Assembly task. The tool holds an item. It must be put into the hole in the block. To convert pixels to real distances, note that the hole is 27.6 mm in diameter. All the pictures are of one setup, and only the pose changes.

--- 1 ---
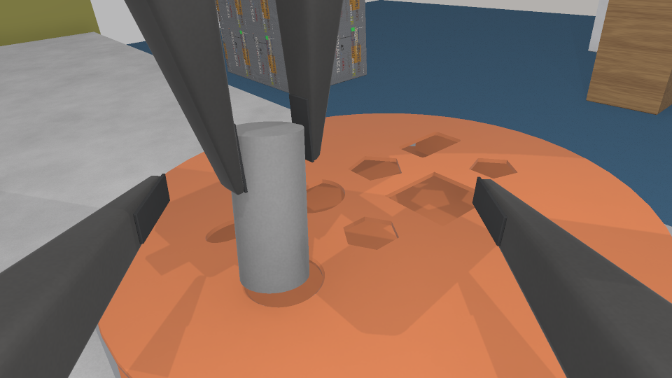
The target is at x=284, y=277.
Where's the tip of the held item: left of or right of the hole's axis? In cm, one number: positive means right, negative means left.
-0.31

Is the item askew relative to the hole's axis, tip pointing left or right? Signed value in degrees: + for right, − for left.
-5
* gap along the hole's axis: 0.47 cm

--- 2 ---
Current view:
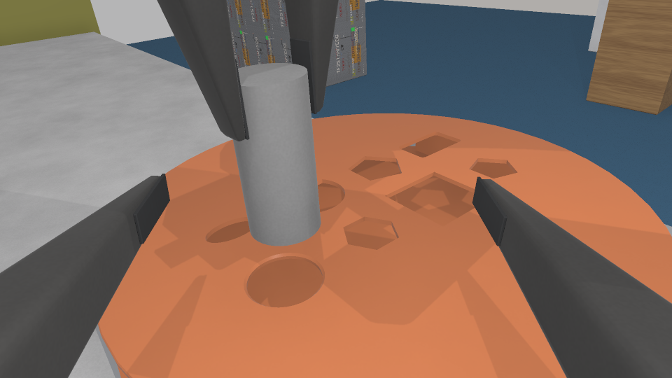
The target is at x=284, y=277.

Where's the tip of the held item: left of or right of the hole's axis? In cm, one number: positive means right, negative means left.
0.30

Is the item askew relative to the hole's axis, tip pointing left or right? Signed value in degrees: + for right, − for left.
0
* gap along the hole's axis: 2.18 cm

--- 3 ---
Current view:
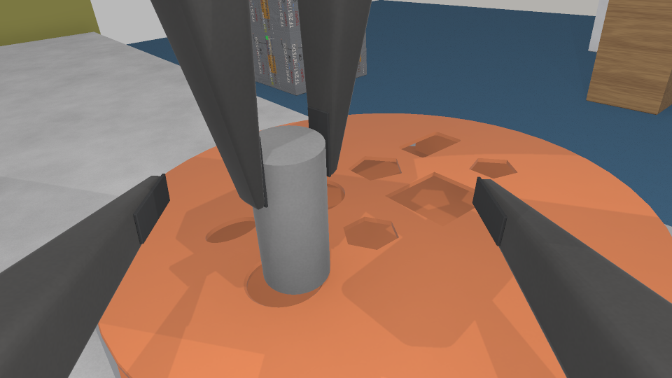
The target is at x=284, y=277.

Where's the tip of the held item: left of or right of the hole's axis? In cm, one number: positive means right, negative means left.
0.48

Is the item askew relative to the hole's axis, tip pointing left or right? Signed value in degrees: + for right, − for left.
-1
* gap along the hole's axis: 0.23 cm

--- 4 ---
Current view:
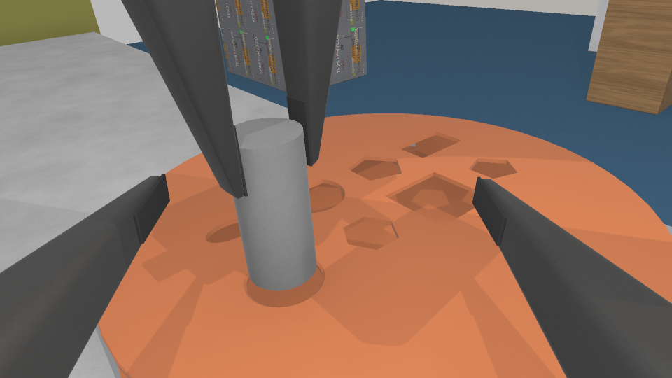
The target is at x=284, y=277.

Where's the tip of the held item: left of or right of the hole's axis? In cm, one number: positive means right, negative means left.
0.00

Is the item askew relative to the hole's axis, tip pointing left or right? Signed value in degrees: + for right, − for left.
0
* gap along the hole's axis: 0.50 cm

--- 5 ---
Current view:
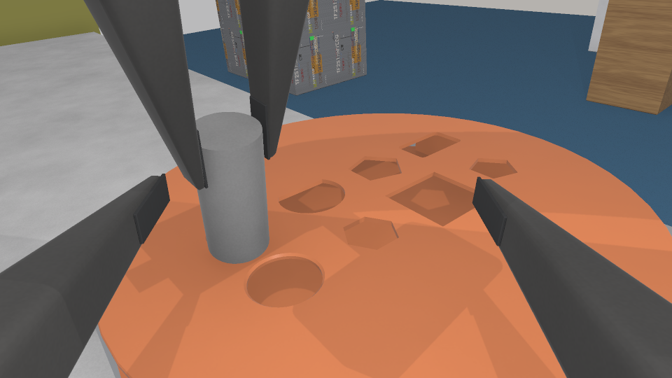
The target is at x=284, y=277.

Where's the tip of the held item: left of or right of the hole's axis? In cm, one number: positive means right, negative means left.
-1.43

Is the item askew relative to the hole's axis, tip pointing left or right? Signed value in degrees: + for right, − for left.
-4
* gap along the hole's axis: 0.25 cm

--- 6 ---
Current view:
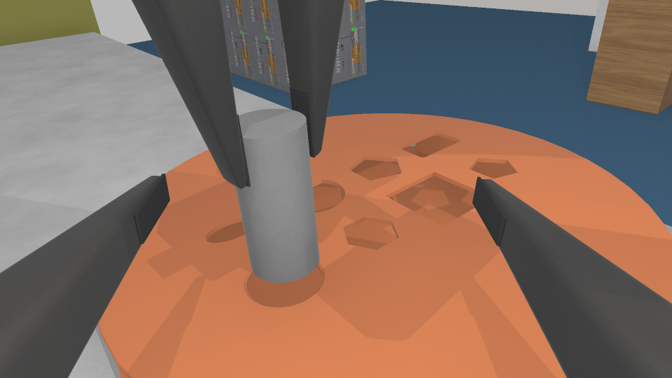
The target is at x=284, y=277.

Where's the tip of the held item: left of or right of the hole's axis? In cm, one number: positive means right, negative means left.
0.13

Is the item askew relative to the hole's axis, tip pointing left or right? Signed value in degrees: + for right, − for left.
0
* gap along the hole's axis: 0.77 cm

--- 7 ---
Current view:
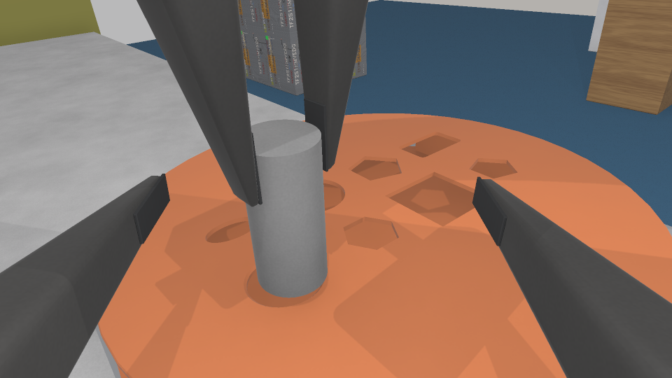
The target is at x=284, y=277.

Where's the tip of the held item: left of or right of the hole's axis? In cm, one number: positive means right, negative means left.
0.32

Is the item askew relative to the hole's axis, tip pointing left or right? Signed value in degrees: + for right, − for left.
-1
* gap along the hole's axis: 0.61 cm
